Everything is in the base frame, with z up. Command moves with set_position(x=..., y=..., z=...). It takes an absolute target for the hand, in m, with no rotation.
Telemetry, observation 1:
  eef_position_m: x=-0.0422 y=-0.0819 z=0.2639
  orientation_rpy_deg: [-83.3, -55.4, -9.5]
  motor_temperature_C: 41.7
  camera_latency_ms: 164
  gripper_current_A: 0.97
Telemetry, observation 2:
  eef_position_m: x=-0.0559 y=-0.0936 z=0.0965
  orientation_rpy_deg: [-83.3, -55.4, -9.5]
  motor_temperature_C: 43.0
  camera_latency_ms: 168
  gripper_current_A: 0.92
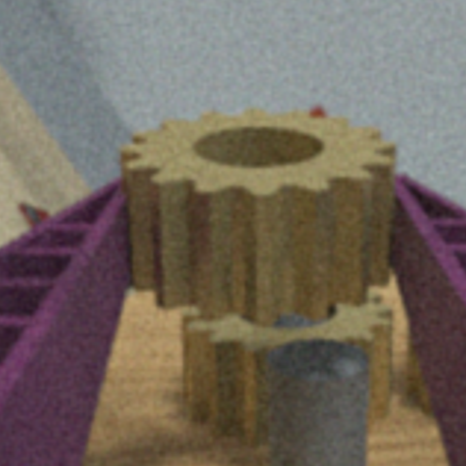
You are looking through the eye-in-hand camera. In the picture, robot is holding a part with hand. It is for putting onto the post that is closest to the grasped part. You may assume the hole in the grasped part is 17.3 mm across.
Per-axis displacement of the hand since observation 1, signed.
x=-0.0137 y=-0.0117 z=-0.1674
